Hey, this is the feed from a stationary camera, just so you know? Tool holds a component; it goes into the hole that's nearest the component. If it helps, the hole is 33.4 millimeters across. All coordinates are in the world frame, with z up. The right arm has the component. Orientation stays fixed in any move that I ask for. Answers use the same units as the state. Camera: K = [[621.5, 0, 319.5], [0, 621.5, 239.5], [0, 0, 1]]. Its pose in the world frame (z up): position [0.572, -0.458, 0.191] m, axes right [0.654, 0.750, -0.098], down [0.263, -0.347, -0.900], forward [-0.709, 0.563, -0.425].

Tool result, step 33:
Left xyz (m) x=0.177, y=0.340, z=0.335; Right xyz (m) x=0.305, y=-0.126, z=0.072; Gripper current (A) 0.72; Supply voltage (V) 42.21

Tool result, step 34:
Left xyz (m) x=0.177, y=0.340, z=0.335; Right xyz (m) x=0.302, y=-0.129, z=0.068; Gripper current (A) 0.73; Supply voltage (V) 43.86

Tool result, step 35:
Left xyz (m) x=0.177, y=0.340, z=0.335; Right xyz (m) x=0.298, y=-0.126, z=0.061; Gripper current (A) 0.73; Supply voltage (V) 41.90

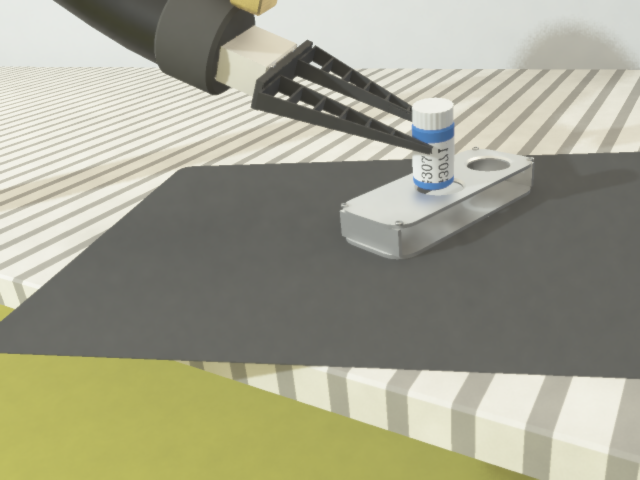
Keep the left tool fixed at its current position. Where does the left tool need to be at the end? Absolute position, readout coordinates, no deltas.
x=0.177, y=0.340, z=0.335
